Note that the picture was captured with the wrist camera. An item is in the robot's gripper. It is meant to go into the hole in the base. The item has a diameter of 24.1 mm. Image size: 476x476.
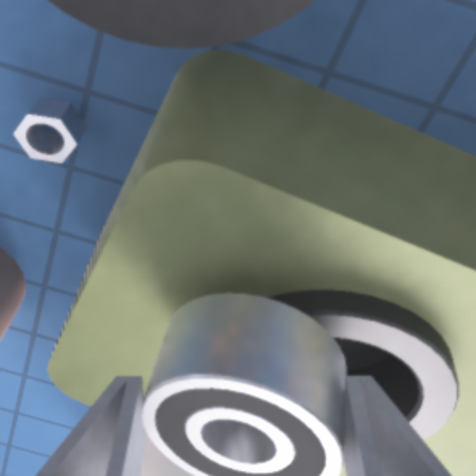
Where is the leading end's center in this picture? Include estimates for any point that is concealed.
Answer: (253, 355)

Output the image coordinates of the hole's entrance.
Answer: (331, 393)

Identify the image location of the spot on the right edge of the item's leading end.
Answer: (345, 371)

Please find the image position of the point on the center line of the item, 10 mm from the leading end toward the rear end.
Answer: (238, 441)

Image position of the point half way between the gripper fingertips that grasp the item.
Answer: (243, 408)

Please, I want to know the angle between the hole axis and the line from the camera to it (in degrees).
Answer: 62°

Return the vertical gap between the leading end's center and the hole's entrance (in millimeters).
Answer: 1.4 mm

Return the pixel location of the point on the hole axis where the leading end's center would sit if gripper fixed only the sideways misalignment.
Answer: (331, 403)

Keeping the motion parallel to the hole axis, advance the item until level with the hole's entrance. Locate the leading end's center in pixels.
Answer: (254, 344)

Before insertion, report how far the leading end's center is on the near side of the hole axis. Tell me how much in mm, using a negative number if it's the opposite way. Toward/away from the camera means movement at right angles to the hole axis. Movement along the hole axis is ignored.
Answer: 9.8

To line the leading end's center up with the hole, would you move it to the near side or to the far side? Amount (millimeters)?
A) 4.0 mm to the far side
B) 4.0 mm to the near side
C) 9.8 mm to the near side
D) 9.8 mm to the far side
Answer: D

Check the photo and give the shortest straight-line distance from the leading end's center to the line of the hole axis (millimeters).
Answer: 14.4 mm

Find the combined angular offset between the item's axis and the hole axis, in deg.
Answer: 6°
